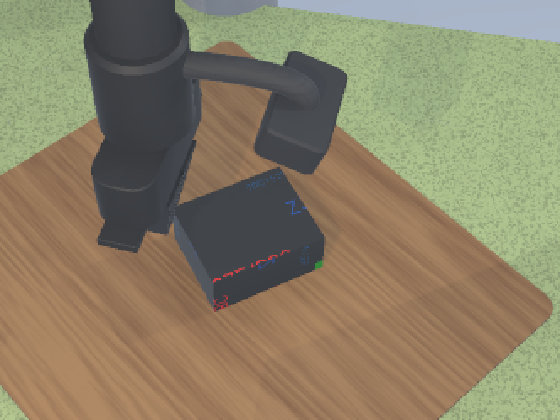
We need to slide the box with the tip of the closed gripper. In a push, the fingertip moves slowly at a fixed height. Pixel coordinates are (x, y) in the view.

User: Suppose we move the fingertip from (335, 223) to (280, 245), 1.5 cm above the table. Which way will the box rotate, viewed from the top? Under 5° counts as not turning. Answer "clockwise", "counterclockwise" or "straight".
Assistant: clockwise
